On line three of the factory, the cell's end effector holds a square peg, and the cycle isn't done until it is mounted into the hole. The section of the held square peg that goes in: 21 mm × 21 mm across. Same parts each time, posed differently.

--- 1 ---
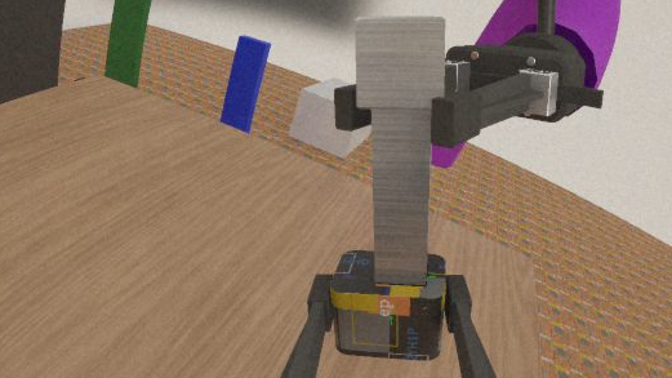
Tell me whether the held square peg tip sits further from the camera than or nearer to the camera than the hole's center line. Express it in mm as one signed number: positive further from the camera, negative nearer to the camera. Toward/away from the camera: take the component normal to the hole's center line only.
0
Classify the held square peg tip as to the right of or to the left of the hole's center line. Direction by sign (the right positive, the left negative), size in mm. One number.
0
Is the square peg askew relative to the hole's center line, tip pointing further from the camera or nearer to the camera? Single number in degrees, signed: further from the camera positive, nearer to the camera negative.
0
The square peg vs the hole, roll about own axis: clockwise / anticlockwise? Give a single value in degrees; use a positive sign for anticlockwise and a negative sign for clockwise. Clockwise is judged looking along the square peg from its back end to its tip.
0
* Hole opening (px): (402, 271)
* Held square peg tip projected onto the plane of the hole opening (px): (402, 271)

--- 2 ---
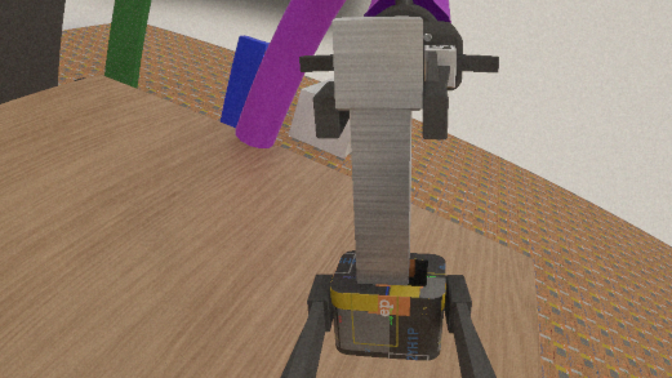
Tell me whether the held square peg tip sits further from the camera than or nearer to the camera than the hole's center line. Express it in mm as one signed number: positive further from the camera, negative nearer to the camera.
0
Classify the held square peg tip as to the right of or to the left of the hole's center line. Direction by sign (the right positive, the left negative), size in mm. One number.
-8
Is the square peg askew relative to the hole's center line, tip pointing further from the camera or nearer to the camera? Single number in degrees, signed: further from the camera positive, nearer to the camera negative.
0
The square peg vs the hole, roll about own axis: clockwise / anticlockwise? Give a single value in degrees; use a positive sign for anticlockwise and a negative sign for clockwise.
2
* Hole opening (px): (402, 271)
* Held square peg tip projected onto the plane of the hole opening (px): (384, 271)
